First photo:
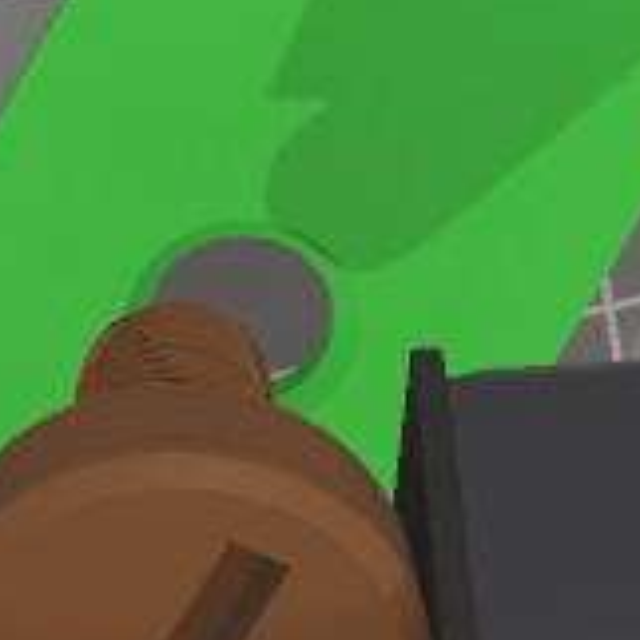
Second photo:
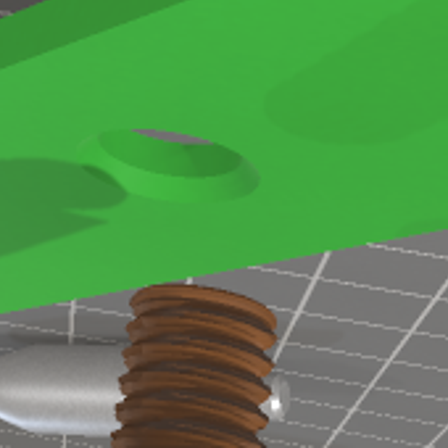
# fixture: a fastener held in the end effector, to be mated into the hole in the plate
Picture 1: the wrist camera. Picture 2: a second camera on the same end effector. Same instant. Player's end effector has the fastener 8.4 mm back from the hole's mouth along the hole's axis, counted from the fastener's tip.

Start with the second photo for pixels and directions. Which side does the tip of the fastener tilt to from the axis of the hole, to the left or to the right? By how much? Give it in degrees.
0°
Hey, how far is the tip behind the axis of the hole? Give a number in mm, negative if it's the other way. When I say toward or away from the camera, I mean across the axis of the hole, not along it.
+0.6
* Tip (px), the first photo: (173, 386)
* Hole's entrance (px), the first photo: (242, 328)
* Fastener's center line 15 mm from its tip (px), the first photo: (174, 496)
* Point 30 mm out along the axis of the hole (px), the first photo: (263, 558)
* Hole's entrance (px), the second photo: (167, 167)
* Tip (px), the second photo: (204, 306)
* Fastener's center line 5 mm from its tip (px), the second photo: (194, 389)
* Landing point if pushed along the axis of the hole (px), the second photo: (219, 179)
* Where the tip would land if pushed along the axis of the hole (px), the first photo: (174, 332)
